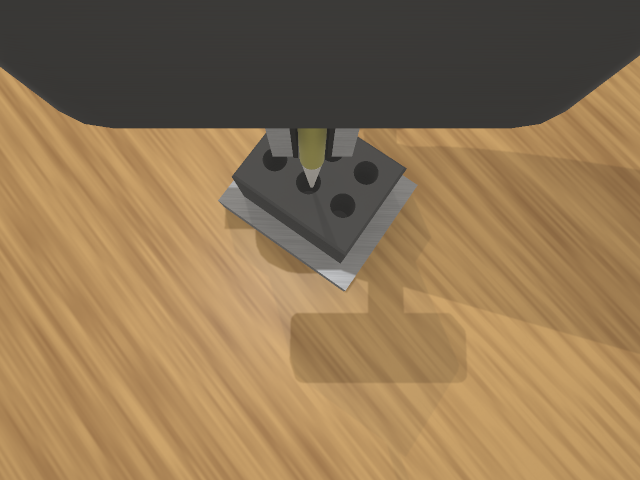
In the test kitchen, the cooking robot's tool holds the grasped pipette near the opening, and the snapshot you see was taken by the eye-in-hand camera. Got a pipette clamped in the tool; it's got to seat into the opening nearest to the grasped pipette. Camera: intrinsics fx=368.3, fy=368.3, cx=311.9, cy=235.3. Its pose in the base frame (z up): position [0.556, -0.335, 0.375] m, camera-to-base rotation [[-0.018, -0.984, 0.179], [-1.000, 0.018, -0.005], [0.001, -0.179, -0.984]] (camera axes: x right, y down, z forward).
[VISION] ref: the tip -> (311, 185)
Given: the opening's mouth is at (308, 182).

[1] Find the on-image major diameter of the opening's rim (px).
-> 25 px
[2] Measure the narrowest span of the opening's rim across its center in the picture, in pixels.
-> 24 px
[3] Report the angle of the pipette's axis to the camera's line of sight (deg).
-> 18 degrees
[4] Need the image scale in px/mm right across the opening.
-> 2.1
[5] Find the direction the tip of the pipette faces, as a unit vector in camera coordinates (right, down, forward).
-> [0.00, 0.18, 0.98]
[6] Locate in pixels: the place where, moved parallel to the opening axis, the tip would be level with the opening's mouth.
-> (311, 186)
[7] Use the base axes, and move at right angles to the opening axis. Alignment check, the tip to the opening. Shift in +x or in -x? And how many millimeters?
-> +x, 2.2 mm
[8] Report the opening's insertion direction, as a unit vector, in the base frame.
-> [0.00, 0.00, -1.00]
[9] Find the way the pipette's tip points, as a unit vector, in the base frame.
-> [0.00, 0.00, -1.00]
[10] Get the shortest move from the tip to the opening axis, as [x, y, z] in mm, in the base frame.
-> [2.2, 1.5, 0.0]
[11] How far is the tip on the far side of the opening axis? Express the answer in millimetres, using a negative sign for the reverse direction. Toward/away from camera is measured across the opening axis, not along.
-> -2.2
